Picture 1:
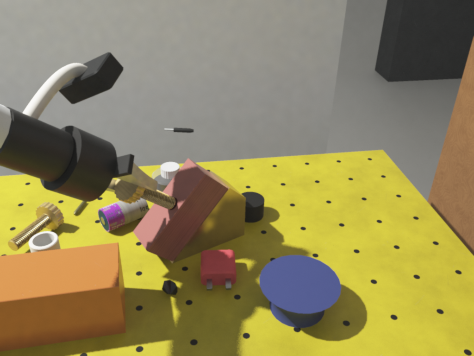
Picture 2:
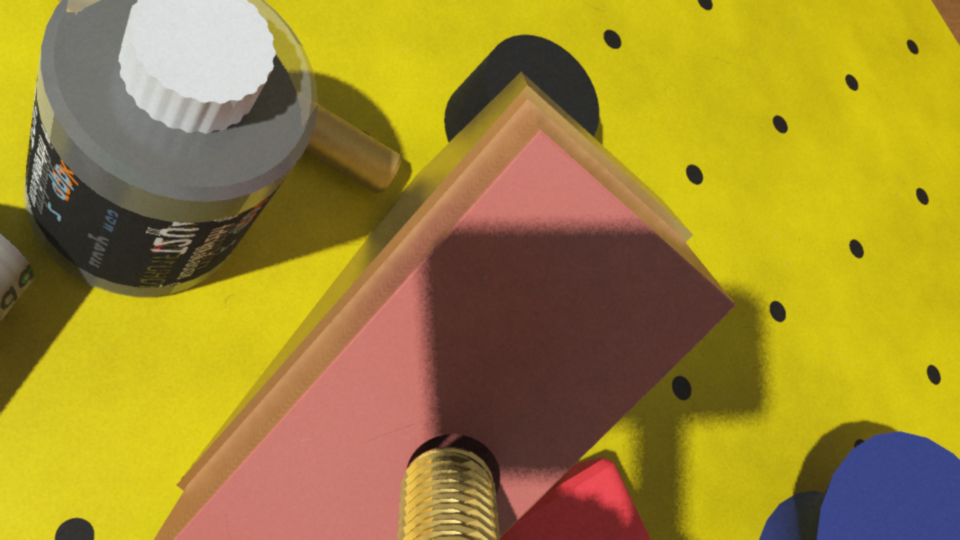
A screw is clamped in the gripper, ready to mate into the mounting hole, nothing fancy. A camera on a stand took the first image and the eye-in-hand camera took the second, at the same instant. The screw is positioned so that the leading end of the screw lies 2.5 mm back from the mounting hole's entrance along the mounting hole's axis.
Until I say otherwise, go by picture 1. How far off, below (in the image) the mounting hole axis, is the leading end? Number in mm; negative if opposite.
0.4
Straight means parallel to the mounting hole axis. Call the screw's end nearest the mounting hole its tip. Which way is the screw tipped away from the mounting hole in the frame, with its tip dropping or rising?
rising
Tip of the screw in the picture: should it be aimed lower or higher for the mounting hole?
lower
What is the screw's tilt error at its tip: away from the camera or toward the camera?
The tip is off by 5° away from the camera.
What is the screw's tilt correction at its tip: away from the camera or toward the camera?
The tip needs 5° toward the camera.
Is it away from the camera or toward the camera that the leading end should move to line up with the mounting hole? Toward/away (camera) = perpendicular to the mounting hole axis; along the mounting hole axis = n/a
Toward
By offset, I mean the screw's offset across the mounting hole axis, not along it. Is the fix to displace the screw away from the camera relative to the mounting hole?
No
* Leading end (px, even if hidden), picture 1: (170, 203)
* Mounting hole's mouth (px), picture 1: (172, 203)
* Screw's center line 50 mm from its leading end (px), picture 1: (141, 190)
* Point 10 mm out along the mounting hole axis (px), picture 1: (166, 200)
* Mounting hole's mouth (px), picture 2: (453, 476)
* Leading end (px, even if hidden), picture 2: (448, 484)
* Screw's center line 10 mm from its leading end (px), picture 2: (448, 521)
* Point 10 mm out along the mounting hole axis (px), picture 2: (450, 508)
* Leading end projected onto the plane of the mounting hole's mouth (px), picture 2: (448, 477)
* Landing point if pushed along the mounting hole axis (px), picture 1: (172, 203)
